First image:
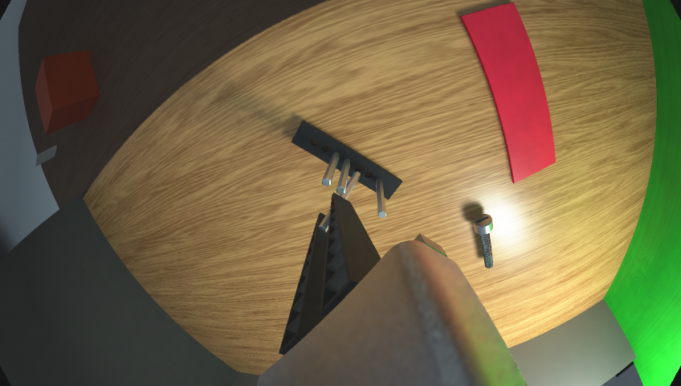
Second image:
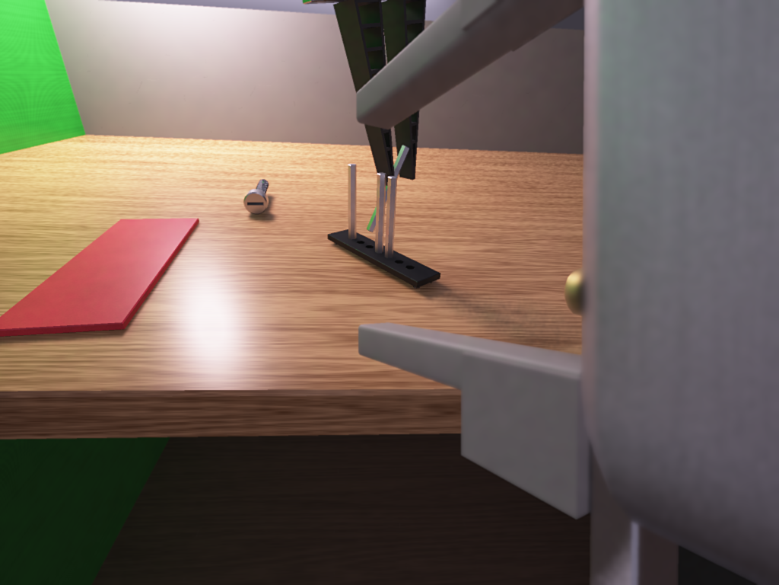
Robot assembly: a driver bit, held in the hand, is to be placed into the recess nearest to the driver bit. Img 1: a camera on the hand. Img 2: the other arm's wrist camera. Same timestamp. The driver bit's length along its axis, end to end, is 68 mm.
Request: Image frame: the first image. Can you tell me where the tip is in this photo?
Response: (357, 174)

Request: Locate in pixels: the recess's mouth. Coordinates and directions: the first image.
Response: (358, 168)

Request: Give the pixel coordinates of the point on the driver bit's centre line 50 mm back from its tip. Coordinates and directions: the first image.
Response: (333, 212)

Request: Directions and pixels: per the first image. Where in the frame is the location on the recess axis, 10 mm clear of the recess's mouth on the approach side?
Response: (357, 172)

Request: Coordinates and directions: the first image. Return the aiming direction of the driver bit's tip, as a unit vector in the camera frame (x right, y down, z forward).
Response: [0.40, -0.61, 0.68]

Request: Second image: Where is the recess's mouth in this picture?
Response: (369, 246)

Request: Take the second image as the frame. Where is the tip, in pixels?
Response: (370, 230)

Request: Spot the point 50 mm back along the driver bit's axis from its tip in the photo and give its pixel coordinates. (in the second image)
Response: (396, 169)

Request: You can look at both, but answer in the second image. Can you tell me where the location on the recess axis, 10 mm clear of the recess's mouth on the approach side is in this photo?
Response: (369, 235)

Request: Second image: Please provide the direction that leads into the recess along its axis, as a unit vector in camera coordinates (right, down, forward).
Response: [-0.05, 0.87, 0.48]

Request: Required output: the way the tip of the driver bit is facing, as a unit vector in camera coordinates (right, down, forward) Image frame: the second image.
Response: [-0.41, 0.85, 0.33]

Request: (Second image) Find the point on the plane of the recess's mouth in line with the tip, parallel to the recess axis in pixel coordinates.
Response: (369, 246)

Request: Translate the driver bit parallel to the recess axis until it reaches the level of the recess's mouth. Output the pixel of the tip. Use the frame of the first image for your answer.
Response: (358, 168)

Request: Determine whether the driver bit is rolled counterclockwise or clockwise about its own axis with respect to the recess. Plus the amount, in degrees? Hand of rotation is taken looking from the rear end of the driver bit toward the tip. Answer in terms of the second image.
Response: Hard to tell from this view: somewhere between 14° clockwise and 21° counterclockwise. I'd look again from closer, or from another side.

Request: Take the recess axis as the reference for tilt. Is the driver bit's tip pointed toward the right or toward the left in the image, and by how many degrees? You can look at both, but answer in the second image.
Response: Toward the left, 22°

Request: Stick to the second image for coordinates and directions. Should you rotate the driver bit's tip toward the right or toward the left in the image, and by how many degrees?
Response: Toward the right, 22°

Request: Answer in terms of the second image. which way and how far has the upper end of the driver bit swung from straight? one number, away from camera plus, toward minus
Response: +7°

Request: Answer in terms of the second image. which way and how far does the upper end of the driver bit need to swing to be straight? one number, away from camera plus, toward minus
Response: -7°

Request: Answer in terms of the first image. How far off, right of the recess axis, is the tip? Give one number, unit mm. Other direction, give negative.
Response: 0.1

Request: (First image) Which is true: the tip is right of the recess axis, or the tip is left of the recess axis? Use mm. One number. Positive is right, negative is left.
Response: 0.1
